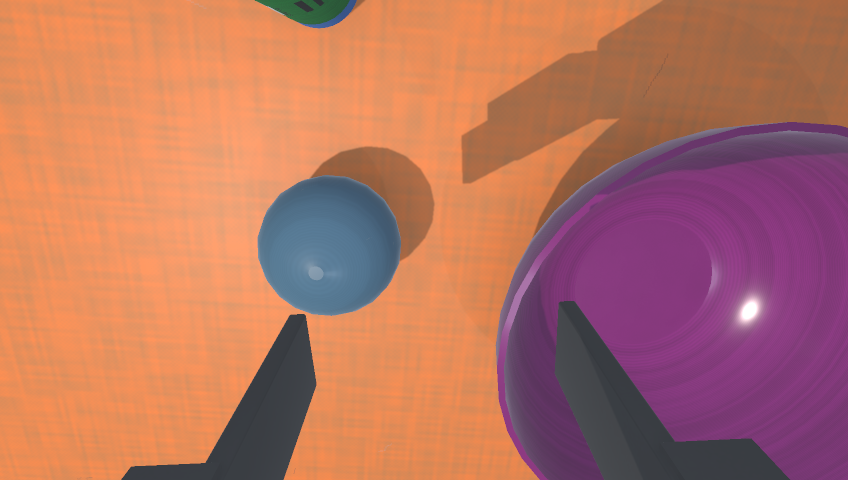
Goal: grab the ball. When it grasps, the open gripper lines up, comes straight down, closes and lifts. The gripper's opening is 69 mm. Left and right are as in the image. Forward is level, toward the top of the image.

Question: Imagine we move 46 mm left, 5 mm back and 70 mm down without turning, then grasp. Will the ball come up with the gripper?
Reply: No.

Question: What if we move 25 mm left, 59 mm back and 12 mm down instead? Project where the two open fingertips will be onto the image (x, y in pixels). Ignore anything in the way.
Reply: (263, 476) and (459, 467)

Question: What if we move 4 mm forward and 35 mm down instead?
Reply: (334, 283) and (528, 273)

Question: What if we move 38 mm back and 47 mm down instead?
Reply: (346, 365) and (513, 357)
